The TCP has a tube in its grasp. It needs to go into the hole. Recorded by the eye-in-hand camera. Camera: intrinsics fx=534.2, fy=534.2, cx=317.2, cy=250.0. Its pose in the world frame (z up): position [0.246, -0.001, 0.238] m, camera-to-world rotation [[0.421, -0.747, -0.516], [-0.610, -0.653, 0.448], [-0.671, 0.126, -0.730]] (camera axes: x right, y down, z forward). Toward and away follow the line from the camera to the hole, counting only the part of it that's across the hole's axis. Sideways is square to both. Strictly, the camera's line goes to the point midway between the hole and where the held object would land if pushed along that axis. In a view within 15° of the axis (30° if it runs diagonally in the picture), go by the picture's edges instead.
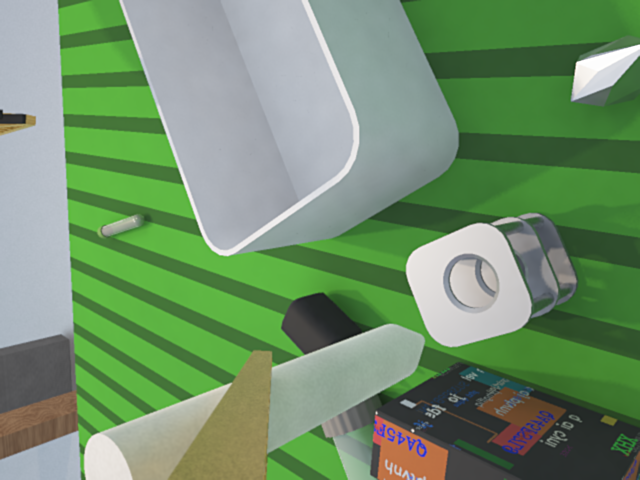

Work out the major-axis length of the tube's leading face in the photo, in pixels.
13 px
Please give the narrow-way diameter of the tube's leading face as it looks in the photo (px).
11 px
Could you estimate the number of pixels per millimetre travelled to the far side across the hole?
2.4
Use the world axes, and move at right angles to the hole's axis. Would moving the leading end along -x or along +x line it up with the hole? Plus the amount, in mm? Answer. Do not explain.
+x, 11 mm
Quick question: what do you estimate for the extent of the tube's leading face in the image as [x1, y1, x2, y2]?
[413, 333, 424, 346]
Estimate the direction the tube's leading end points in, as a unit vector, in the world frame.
[-0.05, 0.02, -1.00]
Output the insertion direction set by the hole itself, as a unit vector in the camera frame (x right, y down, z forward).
[0.67, -0.13, 0.73]
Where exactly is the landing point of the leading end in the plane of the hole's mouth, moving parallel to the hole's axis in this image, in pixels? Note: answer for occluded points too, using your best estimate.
(469, 316)
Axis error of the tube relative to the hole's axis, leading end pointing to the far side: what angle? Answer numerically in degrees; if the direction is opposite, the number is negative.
3
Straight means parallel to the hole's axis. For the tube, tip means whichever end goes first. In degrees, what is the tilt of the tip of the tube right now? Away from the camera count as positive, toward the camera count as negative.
+3°
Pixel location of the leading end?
(419, 340)
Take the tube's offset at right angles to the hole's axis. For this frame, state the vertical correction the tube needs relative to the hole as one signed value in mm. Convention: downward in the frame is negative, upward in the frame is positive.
+11 mm
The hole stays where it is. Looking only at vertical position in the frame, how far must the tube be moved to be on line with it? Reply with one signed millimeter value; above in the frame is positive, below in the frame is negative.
+11 mm
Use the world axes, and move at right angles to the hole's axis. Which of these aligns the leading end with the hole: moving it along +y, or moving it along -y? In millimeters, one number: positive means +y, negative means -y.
8
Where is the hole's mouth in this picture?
(470, 283)
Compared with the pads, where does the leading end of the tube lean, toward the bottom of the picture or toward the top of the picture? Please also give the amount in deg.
Down, 4°
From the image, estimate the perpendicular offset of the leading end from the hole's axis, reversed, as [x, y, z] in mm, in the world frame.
[10.6, 7.6, 0.0]
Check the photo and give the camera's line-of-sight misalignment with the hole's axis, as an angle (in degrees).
29°
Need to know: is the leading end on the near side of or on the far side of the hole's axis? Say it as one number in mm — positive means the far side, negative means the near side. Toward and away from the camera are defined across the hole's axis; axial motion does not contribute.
6
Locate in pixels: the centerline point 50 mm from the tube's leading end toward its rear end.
(325, 382)
